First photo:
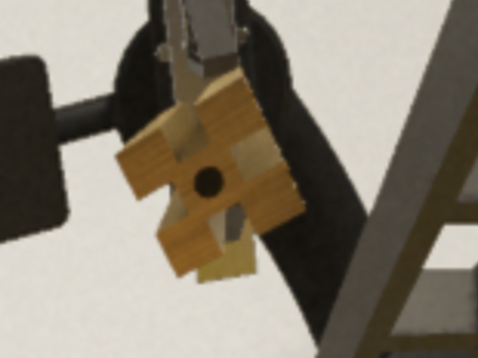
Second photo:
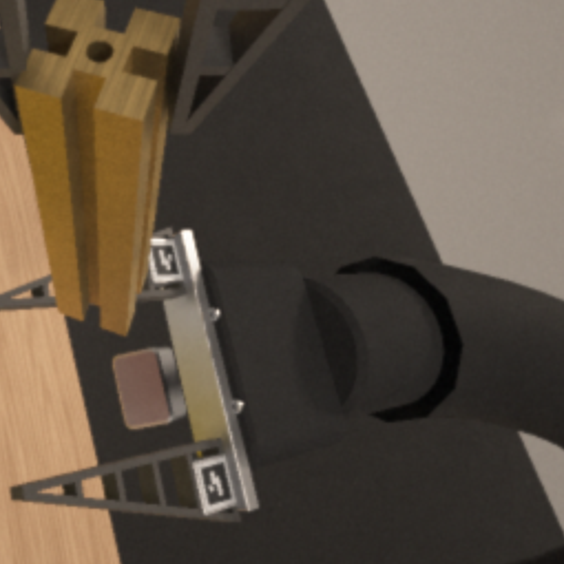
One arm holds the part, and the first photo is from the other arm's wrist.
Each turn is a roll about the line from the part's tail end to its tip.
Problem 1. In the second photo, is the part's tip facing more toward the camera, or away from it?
away
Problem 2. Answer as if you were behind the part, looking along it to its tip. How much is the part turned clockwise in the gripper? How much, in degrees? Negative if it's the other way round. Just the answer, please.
20
